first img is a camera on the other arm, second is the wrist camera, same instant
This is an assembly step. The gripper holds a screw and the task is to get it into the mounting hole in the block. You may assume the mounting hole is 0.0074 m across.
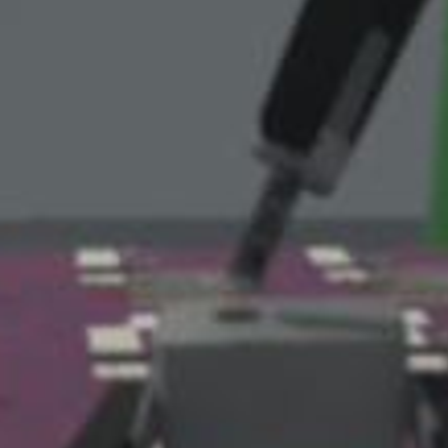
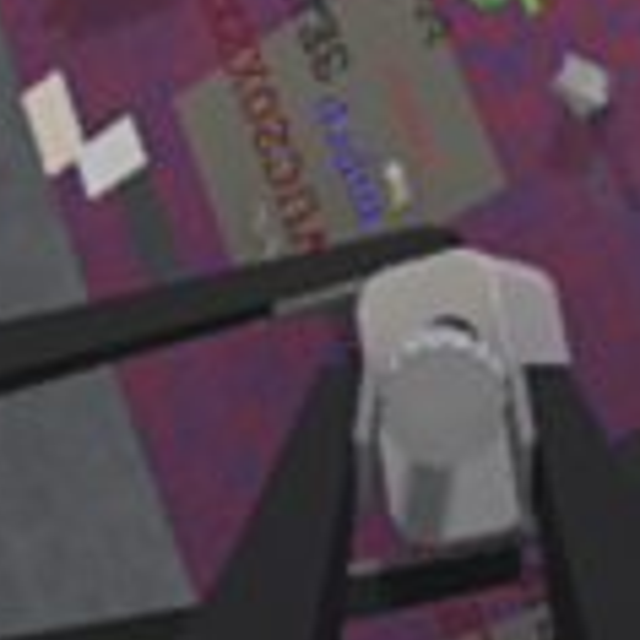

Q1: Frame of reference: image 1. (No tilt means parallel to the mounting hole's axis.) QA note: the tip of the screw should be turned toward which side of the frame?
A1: Right
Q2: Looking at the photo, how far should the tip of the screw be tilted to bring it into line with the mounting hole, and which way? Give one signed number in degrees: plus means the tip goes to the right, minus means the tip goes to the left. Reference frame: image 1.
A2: 25°
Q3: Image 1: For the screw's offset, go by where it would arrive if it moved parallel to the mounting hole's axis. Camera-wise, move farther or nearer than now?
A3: Nearer
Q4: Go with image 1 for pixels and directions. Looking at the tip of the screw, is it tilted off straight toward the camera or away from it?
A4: Toward
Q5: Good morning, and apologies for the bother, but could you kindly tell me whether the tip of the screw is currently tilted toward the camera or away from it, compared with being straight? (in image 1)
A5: Toward
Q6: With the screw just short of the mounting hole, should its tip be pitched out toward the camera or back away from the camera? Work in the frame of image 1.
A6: Back away from the camera
